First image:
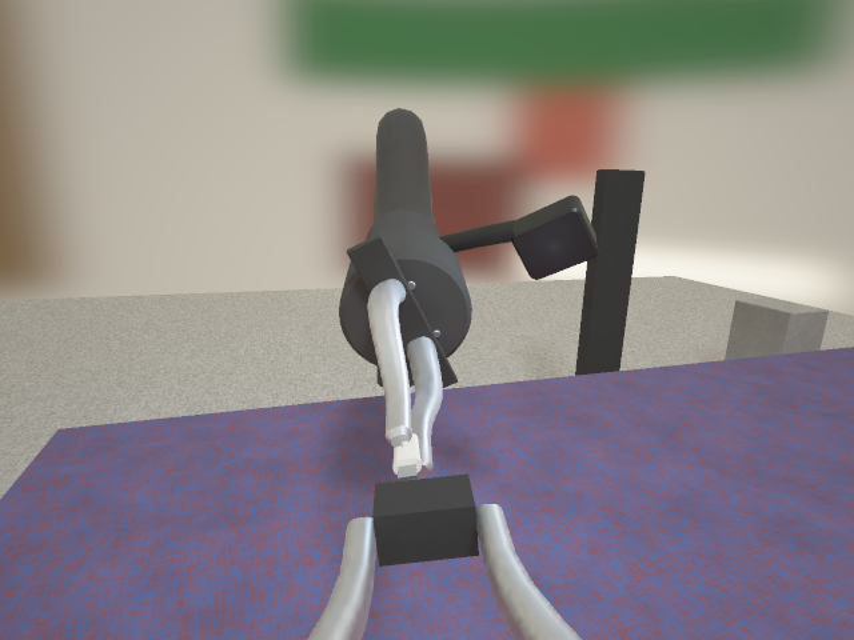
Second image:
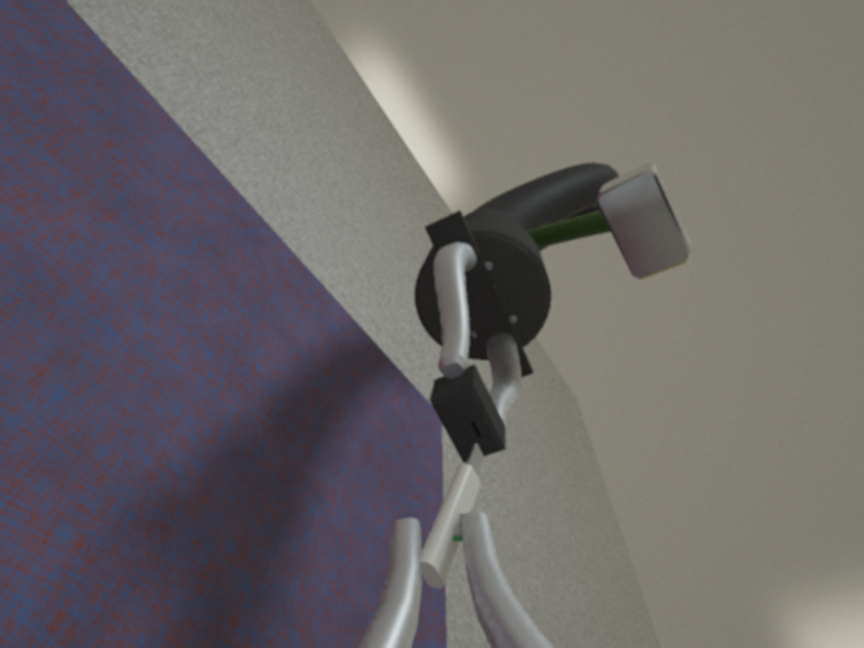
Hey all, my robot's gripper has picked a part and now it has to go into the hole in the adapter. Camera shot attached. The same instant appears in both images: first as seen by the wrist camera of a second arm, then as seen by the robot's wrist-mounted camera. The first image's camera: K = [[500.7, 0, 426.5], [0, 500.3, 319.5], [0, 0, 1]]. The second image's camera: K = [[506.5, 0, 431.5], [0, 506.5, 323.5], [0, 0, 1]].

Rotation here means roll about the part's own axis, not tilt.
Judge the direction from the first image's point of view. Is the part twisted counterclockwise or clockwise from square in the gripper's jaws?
clockwise
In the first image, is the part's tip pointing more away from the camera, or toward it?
toward
